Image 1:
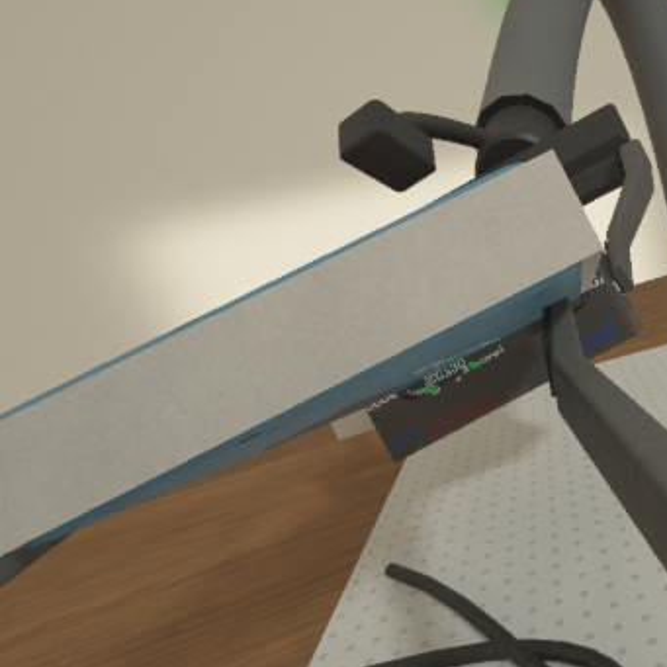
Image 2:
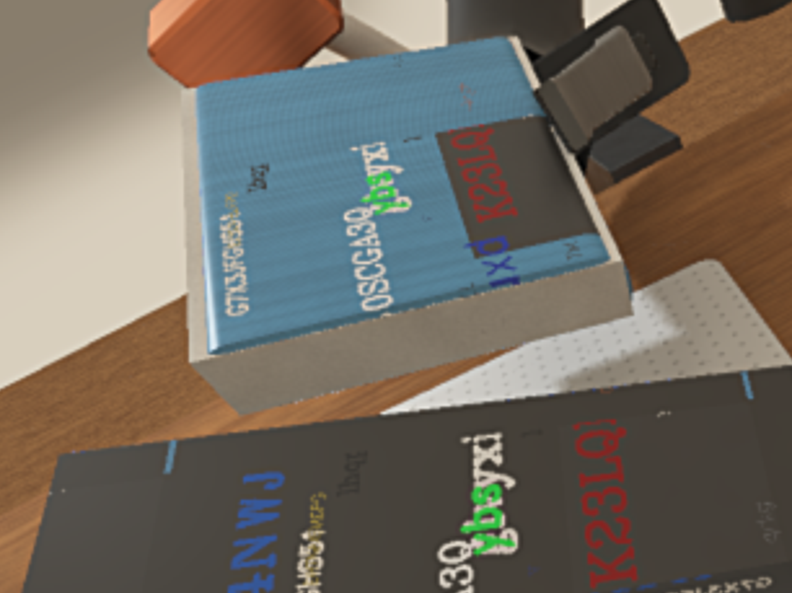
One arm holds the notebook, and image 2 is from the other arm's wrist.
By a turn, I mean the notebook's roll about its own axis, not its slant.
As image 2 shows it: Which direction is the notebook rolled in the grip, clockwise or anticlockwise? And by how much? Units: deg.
Clockwise, 20.5°
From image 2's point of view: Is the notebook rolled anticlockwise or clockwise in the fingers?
Clockwise
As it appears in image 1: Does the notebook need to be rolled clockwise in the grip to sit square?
Yes
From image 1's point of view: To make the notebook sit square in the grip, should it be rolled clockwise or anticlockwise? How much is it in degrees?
Clockwise, 20.5°
